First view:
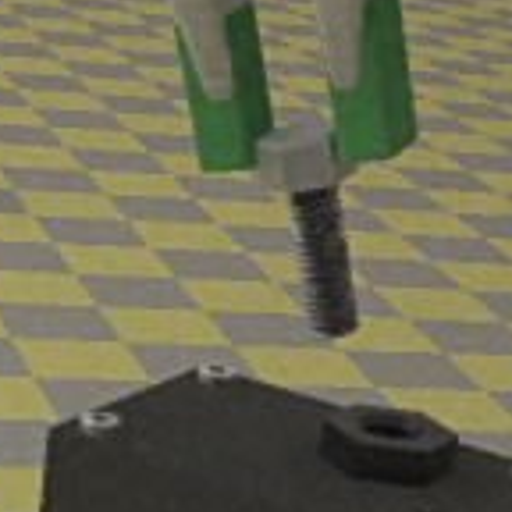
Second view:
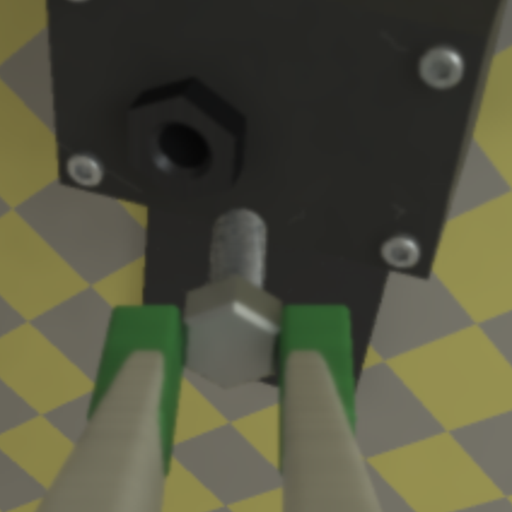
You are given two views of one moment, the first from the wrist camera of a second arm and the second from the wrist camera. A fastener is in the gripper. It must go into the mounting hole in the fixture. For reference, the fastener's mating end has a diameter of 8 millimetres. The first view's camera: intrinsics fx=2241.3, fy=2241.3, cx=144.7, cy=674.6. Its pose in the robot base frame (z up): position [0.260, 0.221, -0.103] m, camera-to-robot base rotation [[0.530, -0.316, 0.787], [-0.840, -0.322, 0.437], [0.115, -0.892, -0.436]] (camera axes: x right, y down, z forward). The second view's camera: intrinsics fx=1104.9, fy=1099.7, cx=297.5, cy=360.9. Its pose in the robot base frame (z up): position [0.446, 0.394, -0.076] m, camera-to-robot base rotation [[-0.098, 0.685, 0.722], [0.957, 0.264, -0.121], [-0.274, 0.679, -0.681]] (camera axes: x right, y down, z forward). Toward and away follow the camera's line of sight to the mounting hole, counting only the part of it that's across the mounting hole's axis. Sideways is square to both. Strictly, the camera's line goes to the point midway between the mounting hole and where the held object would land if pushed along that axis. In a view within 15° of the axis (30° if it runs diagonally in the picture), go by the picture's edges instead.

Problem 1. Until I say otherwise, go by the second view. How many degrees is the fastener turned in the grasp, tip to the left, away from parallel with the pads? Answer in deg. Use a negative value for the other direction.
0
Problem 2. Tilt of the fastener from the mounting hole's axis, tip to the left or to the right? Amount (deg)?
left, 11°
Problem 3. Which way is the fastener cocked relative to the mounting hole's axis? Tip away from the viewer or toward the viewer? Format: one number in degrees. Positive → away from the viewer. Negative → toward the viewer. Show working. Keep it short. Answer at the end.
Tip at (239, 230)
30 mm back along its center line: (230, 349)
If it were straight, that would be at (169, 366)
The difference has a component of 36.2 px toward the viewer
At about 5.05 px/mm, that's 36.2 / 5.05 = 7.2 mm
Its rear end leans asin(7.2 / 30) = 14° that way, so its tip points away from the viewer
=> 14
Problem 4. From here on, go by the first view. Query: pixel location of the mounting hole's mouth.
(391, 426)
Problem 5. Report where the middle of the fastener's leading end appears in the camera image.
(334, 331)
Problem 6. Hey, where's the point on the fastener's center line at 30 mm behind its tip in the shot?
(302, 131)
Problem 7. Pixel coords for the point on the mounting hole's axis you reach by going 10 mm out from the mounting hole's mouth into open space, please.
(403, 361)
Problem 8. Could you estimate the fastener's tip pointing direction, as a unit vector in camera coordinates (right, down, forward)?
[0.19, 0.88, 0.43]
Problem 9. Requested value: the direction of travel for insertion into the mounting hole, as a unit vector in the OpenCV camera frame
[-0.12, 0.89, 0.44]
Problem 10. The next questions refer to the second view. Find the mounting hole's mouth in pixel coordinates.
(180, 150)
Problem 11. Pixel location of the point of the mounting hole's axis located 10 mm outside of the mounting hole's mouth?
(157, 187)
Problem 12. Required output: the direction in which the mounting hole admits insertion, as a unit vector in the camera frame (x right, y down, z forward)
[0.27, -0.68, 0.68]
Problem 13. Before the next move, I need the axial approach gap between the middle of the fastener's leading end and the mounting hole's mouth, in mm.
10.3 mm
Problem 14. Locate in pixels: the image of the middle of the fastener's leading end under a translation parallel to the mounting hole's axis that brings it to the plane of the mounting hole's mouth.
(260, 191)
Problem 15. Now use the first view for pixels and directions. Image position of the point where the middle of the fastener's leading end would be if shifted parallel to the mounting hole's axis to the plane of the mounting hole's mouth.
(324, 396)
